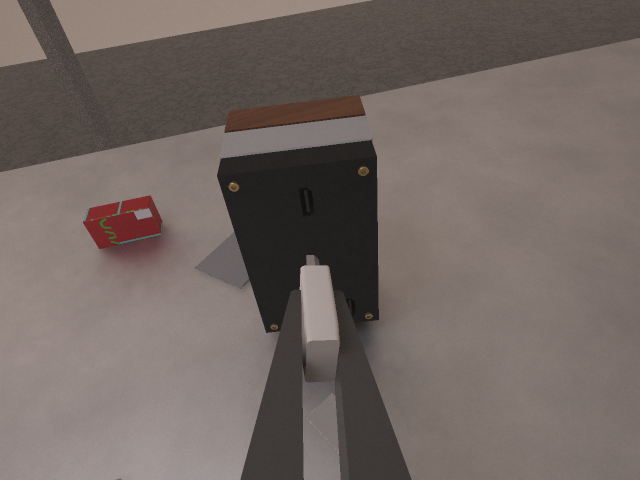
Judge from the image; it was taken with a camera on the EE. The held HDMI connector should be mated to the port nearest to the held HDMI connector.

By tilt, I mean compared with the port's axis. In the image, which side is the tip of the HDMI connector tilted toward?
Left
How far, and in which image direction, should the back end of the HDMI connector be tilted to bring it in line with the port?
2° to the left
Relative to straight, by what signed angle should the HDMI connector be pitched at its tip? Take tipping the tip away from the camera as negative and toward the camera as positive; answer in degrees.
+4°
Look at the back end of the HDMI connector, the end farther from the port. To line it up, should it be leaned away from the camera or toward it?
Away
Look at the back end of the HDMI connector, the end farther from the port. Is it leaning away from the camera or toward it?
Toward it
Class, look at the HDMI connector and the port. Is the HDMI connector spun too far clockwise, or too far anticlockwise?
clockwise
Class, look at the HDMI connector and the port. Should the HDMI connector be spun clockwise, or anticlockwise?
anticlockwise
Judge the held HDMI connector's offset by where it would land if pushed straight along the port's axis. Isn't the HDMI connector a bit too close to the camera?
No
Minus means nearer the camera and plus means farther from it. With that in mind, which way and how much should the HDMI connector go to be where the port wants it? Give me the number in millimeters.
-4.6 mm
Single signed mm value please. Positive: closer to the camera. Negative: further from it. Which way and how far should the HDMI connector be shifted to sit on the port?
4.6
